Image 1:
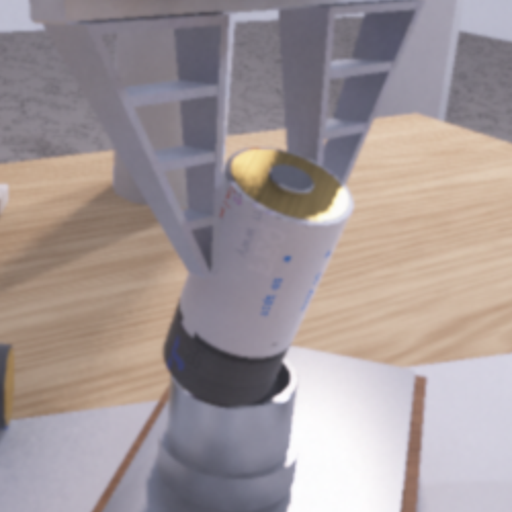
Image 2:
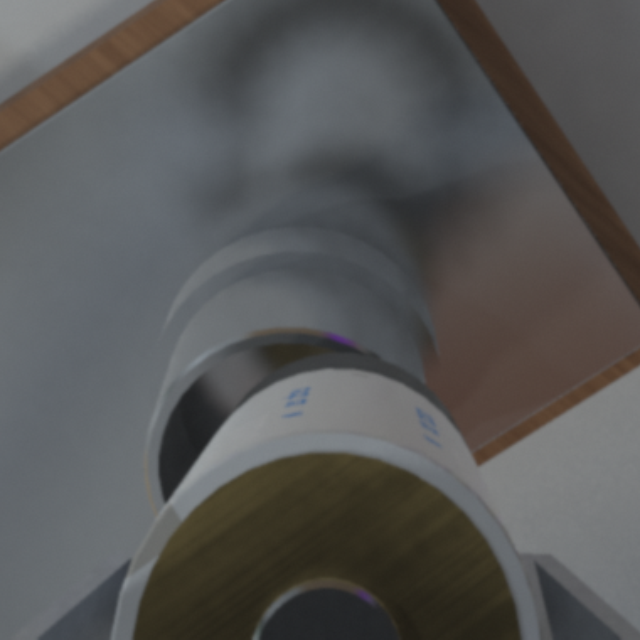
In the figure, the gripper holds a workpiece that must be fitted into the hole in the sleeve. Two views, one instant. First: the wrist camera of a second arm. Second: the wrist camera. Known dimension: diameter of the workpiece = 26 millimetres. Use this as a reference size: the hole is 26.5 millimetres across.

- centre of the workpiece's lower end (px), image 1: [218, 362]
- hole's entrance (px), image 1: [234, 371]
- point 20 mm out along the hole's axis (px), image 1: [240, 293]
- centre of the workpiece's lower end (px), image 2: [340, 489]
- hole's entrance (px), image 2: [289, 468]
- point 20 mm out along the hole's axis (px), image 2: [278, 585]
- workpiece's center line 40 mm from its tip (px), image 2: [330, 608]
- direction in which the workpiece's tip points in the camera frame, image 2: [0.00, 0.18, 0.98]
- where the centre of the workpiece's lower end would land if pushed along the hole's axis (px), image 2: [340, 468]
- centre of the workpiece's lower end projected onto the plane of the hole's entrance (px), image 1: [216, 378]
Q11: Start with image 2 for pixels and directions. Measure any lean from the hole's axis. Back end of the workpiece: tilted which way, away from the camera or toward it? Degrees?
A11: Toward the camera, 18.2°
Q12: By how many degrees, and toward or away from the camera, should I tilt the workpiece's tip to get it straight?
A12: 18.2 degrees, toward the camera.
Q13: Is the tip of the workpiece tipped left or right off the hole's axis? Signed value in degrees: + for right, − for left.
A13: +1.5
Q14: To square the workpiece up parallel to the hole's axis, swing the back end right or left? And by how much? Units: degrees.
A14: right, 1.5 deg
